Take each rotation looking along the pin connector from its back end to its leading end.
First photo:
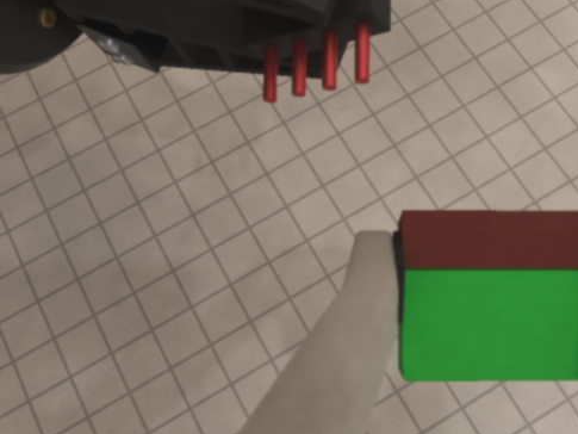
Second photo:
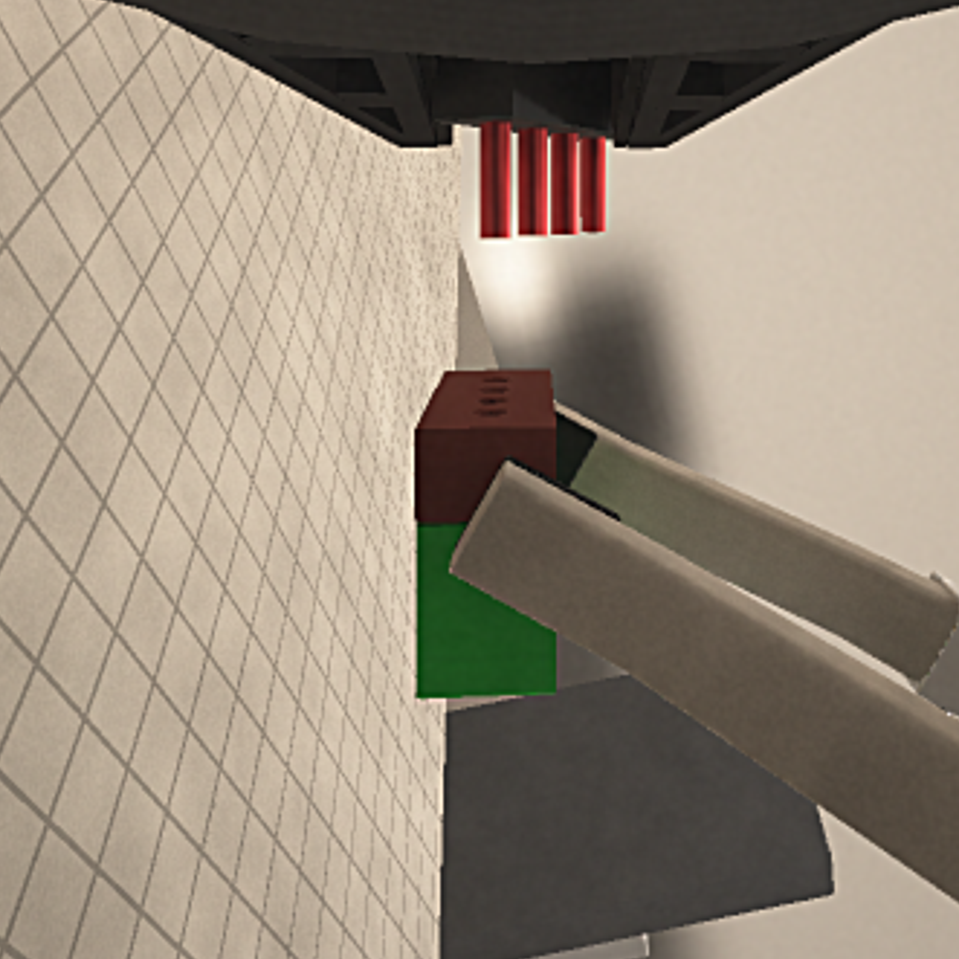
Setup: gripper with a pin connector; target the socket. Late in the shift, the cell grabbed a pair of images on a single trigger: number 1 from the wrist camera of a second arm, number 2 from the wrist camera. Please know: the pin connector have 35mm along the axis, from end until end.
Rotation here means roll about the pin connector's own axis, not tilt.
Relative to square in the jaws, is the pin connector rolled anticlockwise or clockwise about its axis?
clockwise

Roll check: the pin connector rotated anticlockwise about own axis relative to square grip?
no
